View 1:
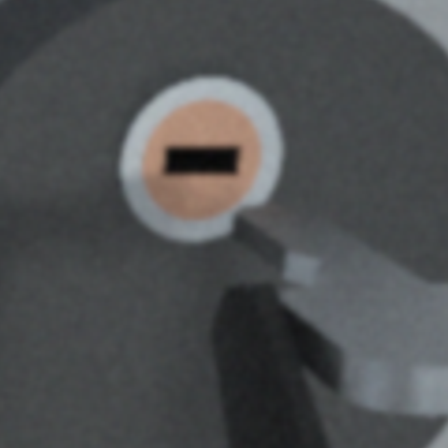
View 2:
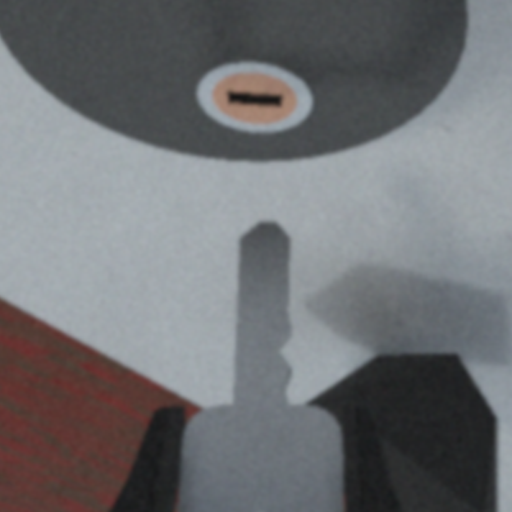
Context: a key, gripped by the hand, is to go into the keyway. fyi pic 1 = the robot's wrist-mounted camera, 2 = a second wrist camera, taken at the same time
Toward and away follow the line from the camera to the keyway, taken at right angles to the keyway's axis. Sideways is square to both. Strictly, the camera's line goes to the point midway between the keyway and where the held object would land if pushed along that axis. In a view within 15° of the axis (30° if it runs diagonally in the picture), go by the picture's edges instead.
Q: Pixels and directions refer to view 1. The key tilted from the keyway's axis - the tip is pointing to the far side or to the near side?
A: far side
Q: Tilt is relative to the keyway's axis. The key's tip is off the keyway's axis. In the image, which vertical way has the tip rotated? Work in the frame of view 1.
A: Up
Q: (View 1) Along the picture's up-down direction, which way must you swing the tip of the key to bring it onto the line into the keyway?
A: Downward
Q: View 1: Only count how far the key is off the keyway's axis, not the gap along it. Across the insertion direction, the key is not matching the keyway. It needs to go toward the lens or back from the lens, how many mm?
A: Back from the lens, 3.5 mm.
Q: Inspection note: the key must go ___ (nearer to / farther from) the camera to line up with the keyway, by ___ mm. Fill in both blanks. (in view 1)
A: Farther from, 3.5 mm
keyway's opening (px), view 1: (201, 160)
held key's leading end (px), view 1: (256, 216)
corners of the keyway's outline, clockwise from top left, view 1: (165, 145), (241, 146), (237, 175), (161, 174)
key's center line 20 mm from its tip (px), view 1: (333, 269)
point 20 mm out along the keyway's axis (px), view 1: (275, 188)
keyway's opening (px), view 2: (254, 98)
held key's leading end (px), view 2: (268, 226)
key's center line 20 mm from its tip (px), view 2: (265, 341)
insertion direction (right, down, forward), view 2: [0.06, -0.85, 0.52]
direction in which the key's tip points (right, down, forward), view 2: [0.00, -0.82, 0.57]
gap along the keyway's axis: 25.8 mm
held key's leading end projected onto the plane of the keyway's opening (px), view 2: (280, 93)
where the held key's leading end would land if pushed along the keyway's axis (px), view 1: (163, 176)
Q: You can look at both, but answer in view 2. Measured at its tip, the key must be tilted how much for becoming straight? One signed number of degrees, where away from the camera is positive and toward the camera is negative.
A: -3.7°
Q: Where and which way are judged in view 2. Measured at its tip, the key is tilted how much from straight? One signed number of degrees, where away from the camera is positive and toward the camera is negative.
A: +3.7°
